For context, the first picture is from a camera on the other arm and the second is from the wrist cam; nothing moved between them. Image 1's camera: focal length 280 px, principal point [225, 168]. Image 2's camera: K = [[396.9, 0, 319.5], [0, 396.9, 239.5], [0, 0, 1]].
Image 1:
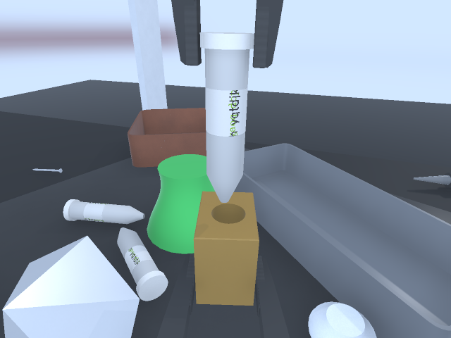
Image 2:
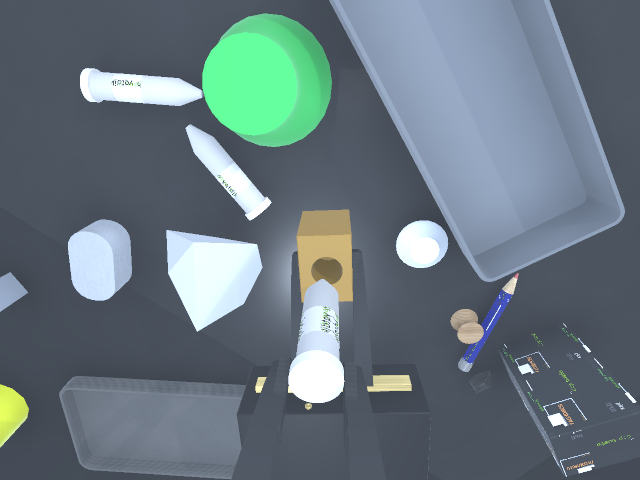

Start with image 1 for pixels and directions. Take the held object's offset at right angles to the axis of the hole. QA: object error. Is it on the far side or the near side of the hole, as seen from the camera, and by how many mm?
Near side, 2.2 mm
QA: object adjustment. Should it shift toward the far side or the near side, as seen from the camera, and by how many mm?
Far side, 2.2 mm
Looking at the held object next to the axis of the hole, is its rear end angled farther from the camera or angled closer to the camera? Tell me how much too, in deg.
1° closer
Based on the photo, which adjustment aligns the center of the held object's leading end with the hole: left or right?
Right
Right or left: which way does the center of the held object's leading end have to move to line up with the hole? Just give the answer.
Right
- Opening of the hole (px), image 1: [228, 213]
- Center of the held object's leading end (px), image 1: [224, 200]
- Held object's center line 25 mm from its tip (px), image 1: [225, 156]
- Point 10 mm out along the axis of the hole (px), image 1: [228, 197]
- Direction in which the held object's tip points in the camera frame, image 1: [-0.02, 0.89, 0.46]
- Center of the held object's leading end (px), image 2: [322, 282]
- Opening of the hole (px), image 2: [326, 271]
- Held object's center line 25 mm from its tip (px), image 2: [321, 306]
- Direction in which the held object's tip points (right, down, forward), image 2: [0.04, -0.39, 0.92]
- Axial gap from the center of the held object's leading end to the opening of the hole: 0.95 cm
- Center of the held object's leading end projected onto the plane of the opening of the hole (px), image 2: [323, 274]
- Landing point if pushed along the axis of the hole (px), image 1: [224, 215]
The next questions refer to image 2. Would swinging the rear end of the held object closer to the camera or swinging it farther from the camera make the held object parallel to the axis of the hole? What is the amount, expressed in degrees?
1° closer
